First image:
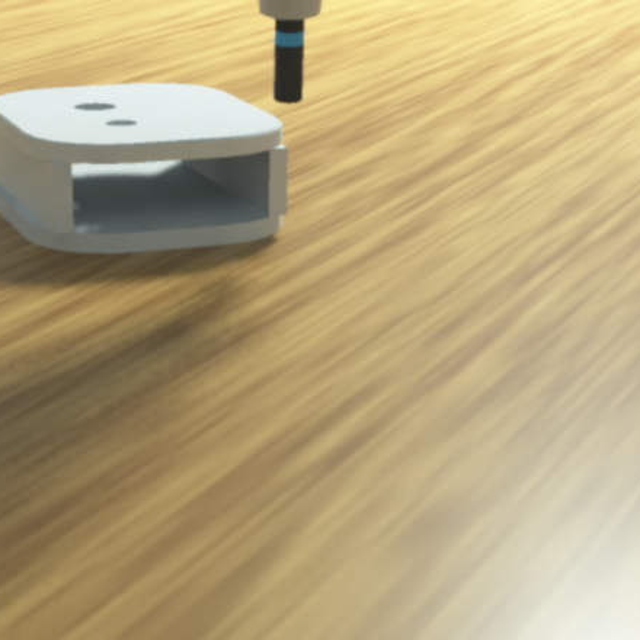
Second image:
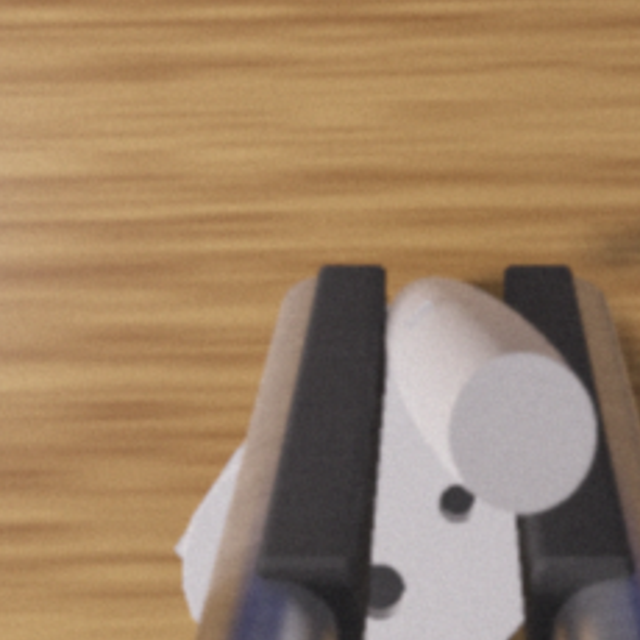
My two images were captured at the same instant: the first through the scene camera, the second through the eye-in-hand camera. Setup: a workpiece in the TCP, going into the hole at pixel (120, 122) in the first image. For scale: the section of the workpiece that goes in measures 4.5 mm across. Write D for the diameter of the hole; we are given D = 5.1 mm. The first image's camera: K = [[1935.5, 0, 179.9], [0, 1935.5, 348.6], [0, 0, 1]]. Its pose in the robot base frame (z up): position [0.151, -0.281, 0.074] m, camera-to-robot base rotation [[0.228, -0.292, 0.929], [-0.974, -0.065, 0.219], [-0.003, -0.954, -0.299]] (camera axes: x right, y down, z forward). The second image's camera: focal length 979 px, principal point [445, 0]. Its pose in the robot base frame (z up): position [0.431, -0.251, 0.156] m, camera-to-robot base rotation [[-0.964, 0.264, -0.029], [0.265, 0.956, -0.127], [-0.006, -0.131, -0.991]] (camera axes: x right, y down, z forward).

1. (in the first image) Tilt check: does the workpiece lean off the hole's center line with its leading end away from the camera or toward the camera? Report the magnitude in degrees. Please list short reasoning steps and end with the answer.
If it were straight, the workpiece would be seen about 80° from end-on
It's seen about 72° from end-on
Its tail end leans 80 - 72 = 8° toward the camera, so its leading end points away from the camera
=> 8° away
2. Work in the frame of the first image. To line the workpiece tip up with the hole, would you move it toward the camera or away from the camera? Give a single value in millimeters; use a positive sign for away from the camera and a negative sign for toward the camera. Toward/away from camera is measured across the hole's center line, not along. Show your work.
The first image: leading end at [288, 99], hole at [120, 122]
The second image: leading end at [416, 306], hole at [457, 503]
Let g be the gap along the axis, d the offset away from the first image's camera, and s the offset to the right in the first image
s ≈ 26.0 mm
In the first image it looks 3.4 mm out along the axis: 0.98 g + 0.19 d - 0.01 s = 3.4
In the second image it looks -5.0 mm across the axis (right is positive): -0.89 d - 0.45 s = -5.0
Solving: g = 5.2 mm, d = -7.5 mm
=> 7.5
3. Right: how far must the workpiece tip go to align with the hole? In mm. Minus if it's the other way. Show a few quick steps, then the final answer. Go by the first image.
Leading end at [288, 99], hole at [120, 122]
Gap along the axis ≈ 5.1 mm
Pushed straight in, it lands at [287, 132]
Its miss has a component of 166.6 px right
Scale that way ≈ 6.4 px/mm
Offset = 166.6 / 6.4 = 26.0 mm
=> -26.0
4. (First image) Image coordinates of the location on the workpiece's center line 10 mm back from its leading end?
[289, 36]
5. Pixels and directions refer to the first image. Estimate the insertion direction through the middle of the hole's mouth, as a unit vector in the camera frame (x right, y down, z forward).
[0.00, 0.95, 0.30]
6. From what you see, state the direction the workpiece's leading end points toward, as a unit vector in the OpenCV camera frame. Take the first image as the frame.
[0.00, 0.90, 0.43]
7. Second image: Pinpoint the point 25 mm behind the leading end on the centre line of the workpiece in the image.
[437, 331]
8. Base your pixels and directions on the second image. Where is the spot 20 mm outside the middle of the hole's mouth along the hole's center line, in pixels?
[459, 570]
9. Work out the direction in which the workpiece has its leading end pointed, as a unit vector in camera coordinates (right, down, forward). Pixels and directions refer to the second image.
[-0.12, 0.20, 0.97]
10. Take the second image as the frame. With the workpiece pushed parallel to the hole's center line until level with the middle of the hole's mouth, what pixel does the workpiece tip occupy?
[417, 299]
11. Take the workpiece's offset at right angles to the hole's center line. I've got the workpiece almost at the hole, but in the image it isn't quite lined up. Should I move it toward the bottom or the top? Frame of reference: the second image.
bottom
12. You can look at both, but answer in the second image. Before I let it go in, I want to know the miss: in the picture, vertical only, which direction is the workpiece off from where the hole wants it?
Up
